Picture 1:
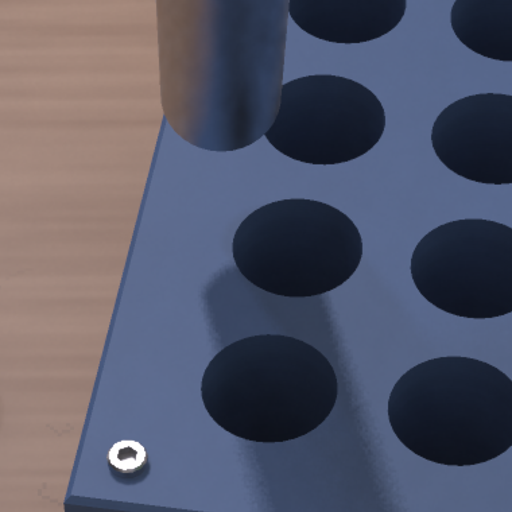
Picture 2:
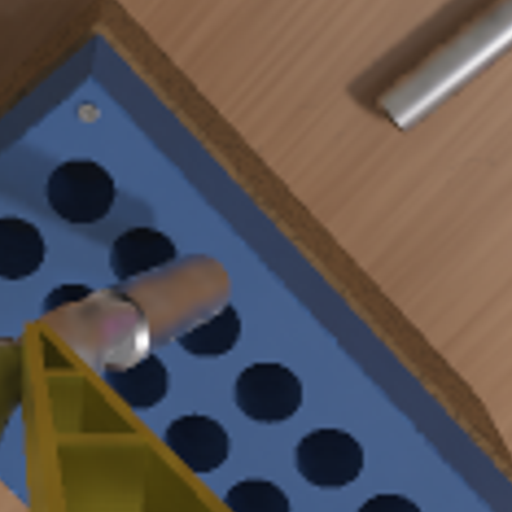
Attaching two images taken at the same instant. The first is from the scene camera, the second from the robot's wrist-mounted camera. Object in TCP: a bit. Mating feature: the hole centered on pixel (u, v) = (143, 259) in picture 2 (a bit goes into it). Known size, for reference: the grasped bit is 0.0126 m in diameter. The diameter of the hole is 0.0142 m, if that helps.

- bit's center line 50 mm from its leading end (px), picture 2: (104, 333)
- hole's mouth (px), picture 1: (297, 247)
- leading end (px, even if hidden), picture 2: (200, 284)
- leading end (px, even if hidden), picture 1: (220, 98)
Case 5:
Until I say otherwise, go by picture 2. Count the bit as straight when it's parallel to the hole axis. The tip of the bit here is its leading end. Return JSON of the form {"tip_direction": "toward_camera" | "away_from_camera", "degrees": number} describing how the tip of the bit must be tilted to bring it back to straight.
{"tip_direction": "toward_camera", "degrees": 15.2}
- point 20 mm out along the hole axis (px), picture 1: (297, 118)
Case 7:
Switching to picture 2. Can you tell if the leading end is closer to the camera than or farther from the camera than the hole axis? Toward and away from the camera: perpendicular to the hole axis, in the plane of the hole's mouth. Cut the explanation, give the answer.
closer
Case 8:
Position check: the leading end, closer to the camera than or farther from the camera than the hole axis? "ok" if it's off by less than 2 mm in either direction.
ok
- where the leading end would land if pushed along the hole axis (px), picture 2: (196, 254)
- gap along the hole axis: 15 mm
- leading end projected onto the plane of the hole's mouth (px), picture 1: (224, 197)
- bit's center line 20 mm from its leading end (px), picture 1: (222, 25)
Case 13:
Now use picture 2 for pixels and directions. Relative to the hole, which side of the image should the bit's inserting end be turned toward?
Left
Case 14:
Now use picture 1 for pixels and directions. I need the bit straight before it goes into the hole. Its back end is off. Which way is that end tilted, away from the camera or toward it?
Toward the camera.
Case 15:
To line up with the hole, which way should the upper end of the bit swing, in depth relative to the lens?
Away from the lens
